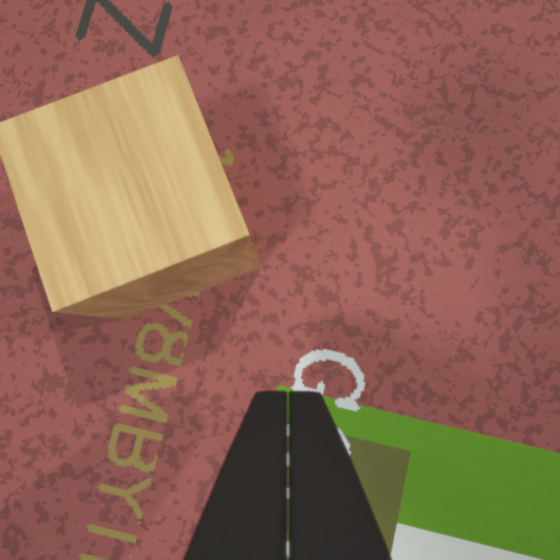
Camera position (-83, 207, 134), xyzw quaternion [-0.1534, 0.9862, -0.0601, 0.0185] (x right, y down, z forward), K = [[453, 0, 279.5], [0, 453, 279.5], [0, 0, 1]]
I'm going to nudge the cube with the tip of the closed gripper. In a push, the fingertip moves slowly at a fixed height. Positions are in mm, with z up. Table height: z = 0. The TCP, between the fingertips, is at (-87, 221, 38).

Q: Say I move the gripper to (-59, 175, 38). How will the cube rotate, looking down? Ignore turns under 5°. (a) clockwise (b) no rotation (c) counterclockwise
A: c
